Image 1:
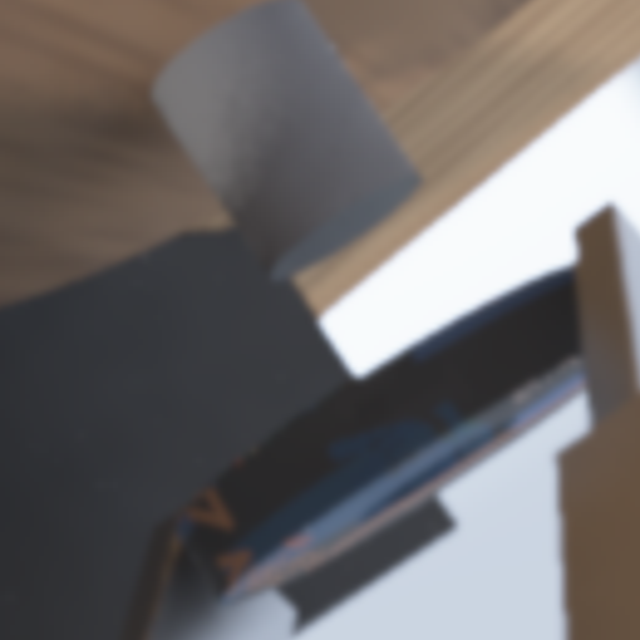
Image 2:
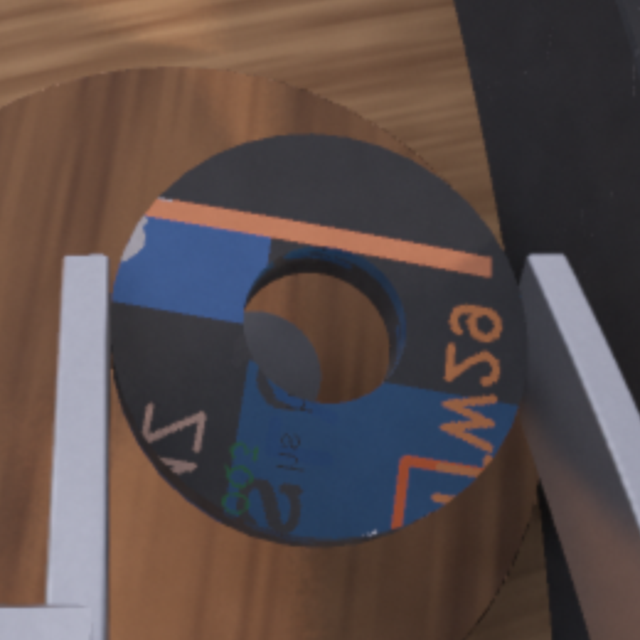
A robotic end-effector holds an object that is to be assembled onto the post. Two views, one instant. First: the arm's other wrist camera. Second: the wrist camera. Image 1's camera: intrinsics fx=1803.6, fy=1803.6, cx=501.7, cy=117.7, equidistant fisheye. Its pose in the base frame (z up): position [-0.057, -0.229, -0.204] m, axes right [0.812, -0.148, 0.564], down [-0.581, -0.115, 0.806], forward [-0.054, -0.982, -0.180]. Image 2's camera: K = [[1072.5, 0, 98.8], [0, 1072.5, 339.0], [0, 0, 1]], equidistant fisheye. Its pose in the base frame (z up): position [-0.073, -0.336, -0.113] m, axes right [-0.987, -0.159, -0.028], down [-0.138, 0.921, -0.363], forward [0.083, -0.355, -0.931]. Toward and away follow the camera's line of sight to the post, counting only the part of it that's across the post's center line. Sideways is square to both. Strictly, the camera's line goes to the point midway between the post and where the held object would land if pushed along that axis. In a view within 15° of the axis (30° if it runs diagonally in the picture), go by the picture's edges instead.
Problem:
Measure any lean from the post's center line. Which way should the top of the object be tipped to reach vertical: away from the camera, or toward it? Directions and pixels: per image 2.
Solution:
away

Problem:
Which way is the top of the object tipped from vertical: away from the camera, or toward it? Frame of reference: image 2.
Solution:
toward

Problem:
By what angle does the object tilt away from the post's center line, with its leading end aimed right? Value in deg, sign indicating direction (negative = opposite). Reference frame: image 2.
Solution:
-1

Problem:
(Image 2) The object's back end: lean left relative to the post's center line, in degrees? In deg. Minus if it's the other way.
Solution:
-1

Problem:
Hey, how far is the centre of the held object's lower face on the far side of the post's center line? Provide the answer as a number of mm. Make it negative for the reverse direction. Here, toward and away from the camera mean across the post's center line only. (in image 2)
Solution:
-0.2

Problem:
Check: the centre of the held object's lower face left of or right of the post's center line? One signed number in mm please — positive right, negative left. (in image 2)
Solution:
5.0

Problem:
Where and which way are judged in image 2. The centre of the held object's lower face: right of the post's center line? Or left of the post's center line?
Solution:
right
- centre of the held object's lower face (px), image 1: (390,399)
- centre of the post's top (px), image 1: (346,228)
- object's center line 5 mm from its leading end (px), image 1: (422,448)
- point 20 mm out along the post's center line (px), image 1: (477,422)
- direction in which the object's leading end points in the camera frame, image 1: [-0.55, -0.81, 0.23]
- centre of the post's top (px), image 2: (255,372)
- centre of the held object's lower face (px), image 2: (313,346)
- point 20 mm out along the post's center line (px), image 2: (276,305)
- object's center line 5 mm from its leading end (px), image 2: (321,330)
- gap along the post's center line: 14.3 mm
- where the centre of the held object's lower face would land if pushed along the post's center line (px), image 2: (294,389)
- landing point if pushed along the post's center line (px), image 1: (297,260)

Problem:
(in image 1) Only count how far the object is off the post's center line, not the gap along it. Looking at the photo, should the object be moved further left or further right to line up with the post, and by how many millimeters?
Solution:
Further right, 5.0 mm
